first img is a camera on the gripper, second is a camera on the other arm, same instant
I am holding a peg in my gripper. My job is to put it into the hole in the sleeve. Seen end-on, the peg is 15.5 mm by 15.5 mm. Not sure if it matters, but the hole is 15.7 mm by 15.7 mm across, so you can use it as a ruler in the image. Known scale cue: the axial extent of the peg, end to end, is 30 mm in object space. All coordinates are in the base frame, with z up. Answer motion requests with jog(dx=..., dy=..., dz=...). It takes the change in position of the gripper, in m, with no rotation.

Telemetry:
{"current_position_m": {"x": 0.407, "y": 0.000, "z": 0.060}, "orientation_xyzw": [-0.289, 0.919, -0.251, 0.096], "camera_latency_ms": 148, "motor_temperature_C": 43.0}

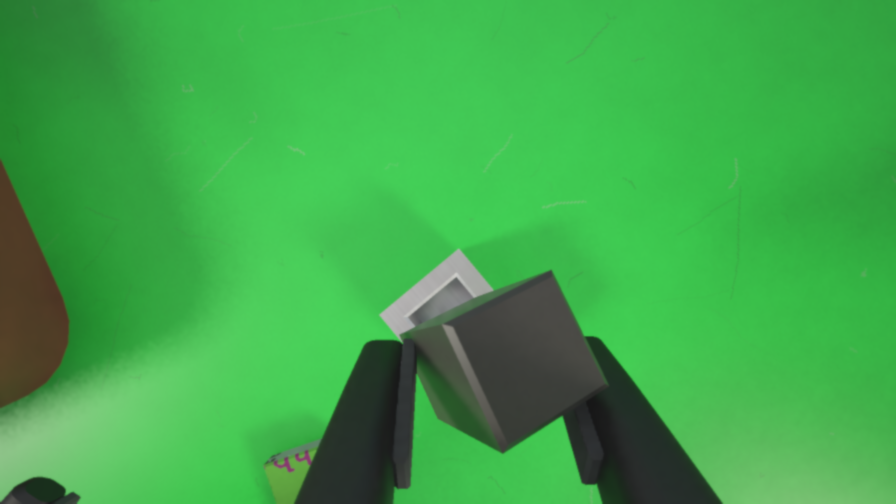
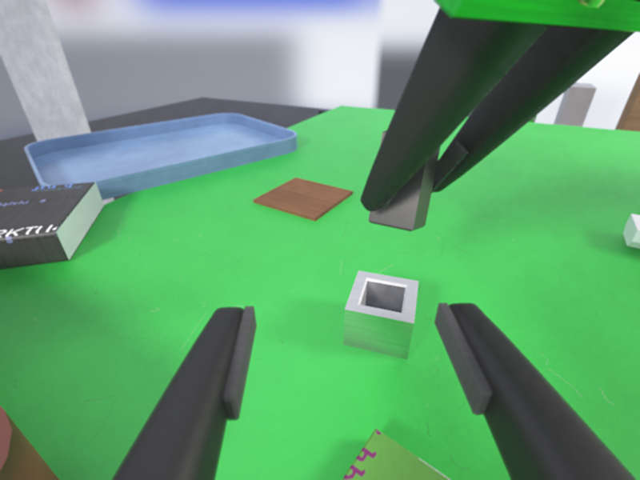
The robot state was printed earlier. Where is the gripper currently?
{"x": 0.407, "y": 0.000, "z": 0.060}
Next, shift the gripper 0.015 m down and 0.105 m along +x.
jog(dx=0.105, dy=0.000, dz=-0.015)
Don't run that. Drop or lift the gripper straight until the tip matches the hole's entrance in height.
jog(dx=0.000, dy=0.000, dz=-0.032)
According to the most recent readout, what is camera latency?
148 ms
